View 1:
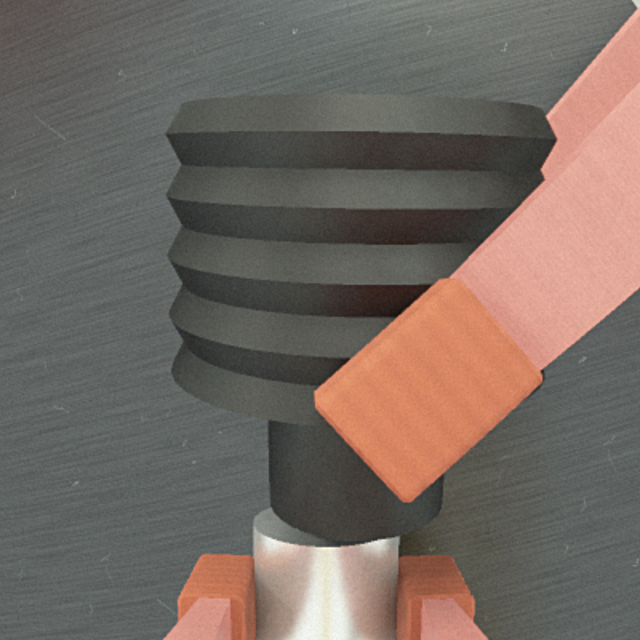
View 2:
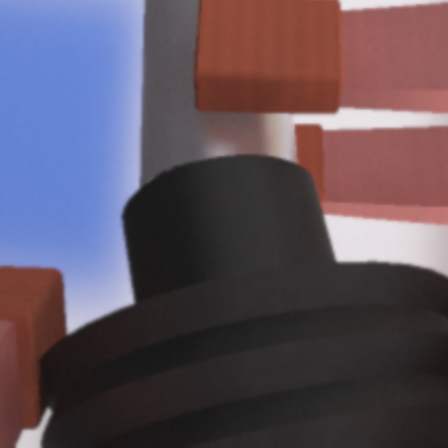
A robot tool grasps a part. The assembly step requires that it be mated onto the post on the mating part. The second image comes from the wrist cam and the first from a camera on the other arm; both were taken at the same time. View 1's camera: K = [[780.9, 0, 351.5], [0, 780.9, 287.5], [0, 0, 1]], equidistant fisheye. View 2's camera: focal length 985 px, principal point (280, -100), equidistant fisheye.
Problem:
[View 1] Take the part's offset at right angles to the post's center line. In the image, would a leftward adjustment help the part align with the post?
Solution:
Yes
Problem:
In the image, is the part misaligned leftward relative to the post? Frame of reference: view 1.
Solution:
No
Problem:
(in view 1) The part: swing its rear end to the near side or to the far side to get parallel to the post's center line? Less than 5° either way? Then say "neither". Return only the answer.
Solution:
far side
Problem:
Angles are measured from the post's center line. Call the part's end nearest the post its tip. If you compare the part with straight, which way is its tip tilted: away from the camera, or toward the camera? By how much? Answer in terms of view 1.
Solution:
Away from the camera, 9 degrees
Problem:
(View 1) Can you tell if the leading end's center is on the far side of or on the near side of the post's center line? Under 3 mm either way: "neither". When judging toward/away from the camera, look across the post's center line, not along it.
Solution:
neither
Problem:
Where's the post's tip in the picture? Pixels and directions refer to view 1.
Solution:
(326, 521)
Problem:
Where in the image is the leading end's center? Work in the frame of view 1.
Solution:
(356, 500)
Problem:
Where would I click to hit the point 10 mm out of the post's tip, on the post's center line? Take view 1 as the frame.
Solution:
(326, 463)
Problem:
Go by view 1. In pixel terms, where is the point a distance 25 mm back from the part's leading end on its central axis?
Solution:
(358, 355)
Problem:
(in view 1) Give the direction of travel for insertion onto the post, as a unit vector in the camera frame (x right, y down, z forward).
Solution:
[-0.01, 1.00, 0.03]
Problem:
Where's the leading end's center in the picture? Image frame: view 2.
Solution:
(219, 205)
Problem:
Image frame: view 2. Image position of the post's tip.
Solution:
(219, 199)
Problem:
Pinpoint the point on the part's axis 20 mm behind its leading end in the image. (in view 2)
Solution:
(246, 331)
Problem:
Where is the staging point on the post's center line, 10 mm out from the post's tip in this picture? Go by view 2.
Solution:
(222, 259)
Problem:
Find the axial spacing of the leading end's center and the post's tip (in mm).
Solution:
4
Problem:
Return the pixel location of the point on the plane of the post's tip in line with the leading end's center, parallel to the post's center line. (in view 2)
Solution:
(218, 183)
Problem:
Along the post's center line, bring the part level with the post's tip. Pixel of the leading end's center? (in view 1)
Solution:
(355, 521)
